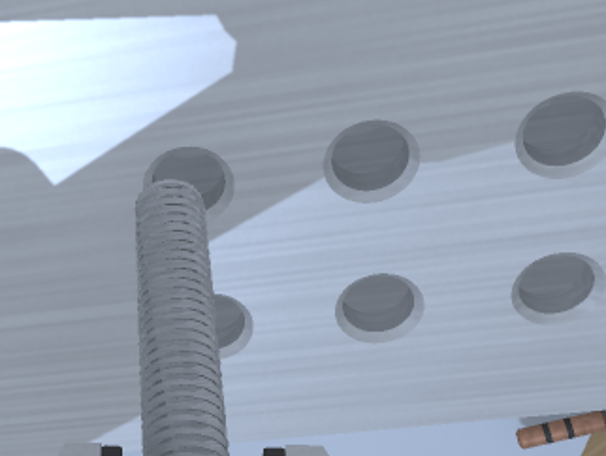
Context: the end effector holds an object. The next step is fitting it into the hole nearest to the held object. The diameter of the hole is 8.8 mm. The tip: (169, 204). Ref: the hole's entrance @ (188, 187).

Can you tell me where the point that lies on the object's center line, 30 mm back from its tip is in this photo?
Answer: (182, 404)
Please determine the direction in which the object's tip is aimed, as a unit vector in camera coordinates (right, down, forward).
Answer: [0.04, -0.71, 0.70]
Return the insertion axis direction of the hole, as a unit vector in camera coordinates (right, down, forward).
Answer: [0.10, -0.60, 0.79]
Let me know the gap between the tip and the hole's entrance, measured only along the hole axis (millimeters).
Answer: 7.8 mm
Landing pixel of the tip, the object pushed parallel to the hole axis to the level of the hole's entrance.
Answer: (170, 170)
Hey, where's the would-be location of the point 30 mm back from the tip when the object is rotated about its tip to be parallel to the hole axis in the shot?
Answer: (165, 372)
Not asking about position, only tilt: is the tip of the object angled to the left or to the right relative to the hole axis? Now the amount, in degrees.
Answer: left, 3 deg
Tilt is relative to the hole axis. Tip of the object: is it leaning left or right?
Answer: Left.
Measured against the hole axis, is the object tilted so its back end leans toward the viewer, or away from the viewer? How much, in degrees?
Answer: away, 8 deg
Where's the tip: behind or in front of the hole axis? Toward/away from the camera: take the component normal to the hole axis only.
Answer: in front
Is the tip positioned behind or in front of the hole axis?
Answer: in front
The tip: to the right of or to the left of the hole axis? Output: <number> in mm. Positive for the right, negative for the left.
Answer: -2.2
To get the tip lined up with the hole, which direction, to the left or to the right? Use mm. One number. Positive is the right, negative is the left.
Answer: 2.2
